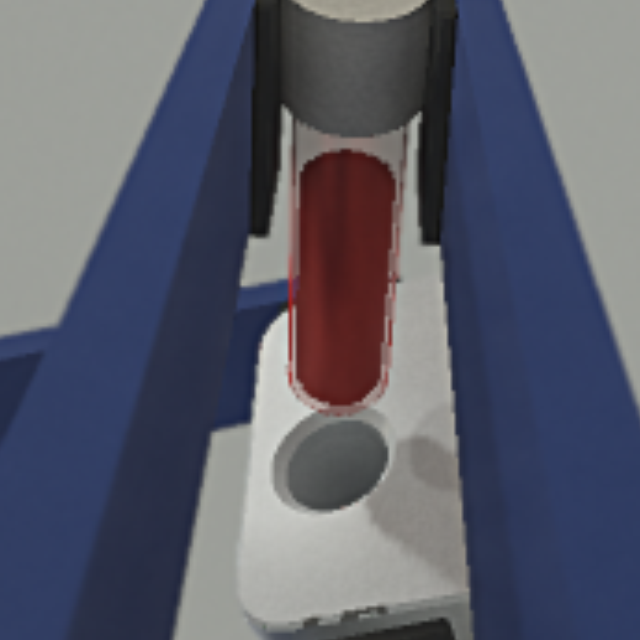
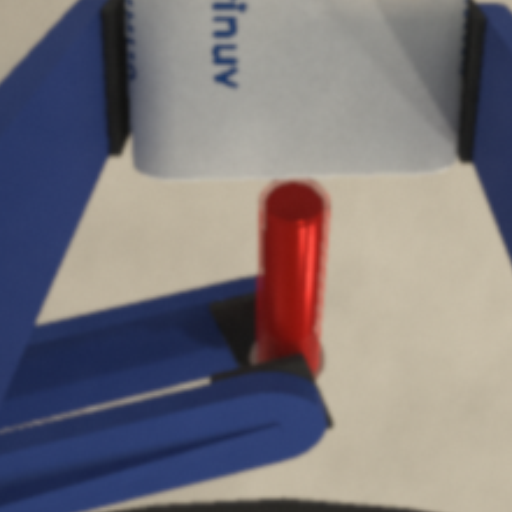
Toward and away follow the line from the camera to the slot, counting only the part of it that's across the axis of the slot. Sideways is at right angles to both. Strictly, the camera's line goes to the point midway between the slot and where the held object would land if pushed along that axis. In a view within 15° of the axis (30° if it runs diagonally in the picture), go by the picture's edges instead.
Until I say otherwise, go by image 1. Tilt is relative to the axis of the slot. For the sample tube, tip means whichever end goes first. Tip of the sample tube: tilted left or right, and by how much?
Left by 19°

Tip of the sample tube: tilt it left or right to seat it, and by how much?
Right by 19°

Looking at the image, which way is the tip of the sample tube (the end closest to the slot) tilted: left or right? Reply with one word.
left

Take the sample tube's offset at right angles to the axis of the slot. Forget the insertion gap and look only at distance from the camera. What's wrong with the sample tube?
Too far from the camera.

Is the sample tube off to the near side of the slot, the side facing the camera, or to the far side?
far

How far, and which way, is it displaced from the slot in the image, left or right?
4.9 mm right

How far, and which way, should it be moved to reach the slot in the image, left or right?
4.9 mm left

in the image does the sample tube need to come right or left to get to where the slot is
left
